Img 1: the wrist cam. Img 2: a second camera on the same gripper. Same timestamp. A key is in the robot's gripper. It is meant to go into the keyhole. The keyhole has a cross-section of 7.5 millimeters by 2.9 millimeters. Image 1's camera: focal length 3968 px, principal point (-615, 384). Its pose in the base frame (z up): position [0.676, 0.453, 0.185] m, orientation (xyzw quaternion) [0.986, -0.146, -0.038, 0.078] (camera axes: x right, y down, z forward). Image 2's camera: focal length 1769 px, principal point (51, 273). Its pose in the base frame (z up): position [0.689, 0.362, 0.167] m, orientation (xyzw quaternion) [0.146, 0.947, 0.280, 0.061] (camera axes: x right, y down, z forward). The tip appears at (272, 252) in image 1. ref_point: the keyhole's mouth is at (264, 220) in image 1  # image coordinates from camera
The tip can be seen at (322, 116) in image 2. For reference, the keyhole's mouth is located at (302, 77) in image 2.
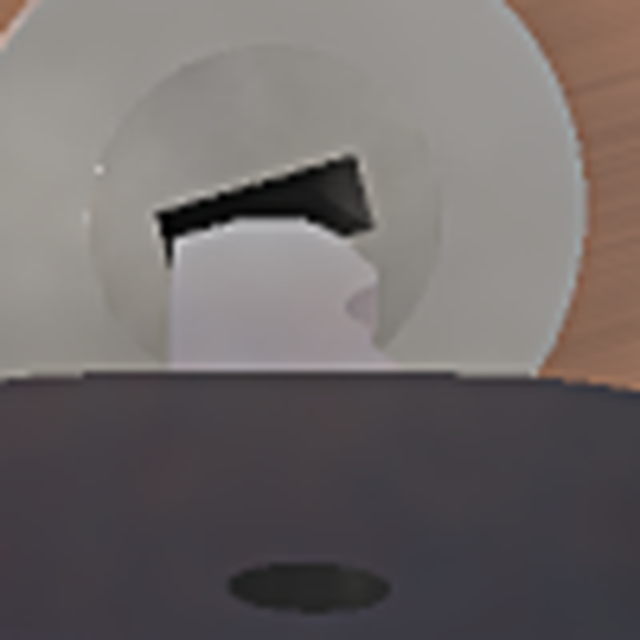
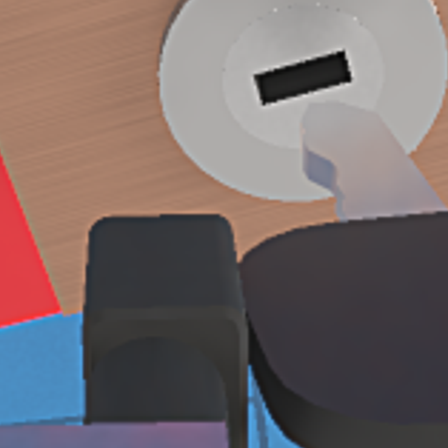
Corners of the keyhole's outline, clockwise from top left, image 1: (154, 211), (354, 153), (375, 229), (175, 287)

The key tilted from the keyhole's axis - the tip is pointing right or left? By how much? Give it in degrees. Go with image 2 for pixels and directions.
Left, 9.2°

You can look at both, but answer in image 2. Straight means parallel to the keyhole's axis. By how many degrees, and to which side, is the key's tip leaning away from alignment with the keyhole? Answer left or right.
9.2 degrees, left
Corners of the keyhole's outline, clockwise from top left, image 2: (252, 74), (344, 49), (352, 81), (262, 105)

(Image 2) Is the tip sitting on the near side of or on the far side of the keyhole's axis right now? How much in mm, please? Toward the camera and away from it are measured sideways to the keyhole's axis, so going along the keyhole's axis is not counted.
Near side, 0.1 mm

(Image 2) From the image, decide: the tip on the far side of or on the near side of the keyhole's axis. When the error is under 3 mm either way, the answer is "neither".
neither
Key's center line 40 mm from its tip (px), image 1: (305, 626)
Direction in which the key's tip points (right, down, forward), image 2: [-0.10, -0.45, 0.89]
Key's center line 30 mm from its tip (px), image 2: (438, 295)
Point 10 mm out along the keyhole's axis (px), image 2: (314, 138)
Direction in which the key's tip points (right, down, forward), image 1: [0.19, -0.27, 0.94]

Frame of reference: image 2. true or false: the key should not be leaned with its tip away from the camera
true

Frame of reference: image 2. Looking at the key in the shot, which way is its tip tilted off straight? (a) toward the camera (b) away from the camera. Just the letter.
b

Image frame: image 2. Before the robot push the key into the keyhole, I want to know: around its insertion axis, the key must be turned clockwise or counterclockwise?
Counterclockwise
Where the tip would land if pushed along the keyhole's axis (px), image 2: (313, 74)
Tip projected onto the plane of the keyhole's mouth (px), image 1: (240, 227)

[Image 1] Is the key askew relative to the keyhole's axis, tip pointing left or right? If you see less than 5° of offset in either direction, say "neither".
Right

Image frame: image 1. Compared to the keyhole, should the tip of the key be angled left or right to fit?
Left.
